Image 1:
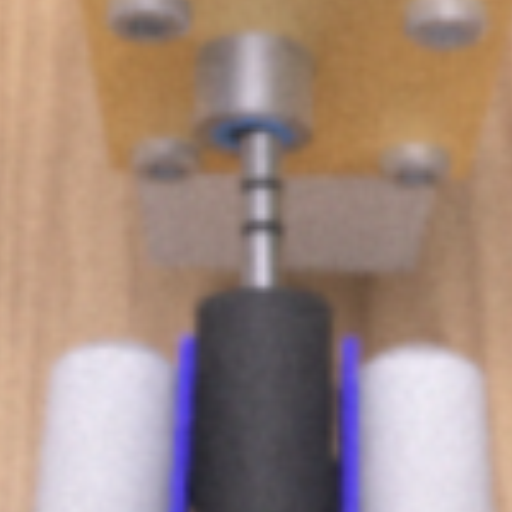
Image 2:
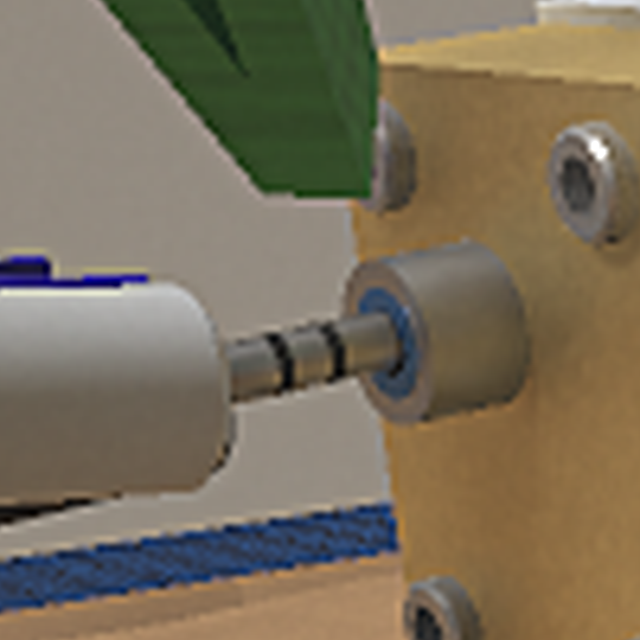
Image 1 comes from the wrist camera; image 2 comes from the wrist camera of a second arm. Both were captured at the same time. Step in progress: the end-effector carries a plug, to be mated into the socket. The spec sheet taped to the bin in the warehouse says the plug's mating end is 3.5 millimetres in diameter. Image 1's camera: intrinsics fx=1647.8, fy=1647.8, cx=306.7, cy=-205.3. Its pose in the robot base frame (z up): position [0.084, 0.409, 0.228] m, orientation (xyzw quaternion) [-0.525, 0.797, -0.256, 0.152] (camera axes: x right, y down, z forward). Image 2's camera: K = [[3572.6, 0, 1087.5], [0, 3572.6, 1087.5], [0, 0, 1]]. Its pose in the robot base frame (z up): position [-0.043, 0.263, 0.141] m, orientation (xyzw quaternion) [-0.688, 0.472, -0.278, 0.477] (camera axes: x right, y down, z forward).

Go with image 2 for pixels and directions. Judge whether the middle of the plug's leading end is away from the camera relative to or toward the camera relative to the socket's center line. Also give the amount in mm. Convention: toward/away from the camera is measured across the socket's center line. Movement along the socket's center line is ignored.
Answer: 0.8 mm toward

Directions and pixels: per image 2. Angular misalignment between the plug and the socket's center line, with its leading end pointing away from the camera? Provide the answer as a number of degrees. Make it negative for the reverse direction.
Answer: 2

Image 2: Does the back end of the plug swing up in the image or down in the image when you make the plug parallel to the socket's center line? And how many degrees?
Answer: 0°
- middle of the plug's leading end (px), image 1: (261, 135)
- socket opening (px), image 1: (252, 135)
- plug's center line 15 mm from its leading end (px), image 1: (262, 321)
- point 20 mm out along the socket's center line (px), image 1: (244, 387)
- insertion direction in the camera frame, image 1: [0.01, -0.82, 0.57]
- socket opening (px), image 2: (387, 343)
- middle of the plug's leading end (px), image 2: (389, 338)
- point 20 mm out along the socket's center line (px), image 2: (80, 409)
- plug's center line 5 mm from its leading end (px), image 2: (318, 354)
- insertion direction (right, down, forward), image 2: [0.74, -0.31, 0.60]
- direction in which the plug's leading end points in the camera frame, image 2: [0.72, -0.32, 0.62]
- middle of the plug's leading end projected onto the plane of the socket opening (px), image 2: (392, 338)
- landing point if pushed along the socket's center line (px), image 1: (261, 133)
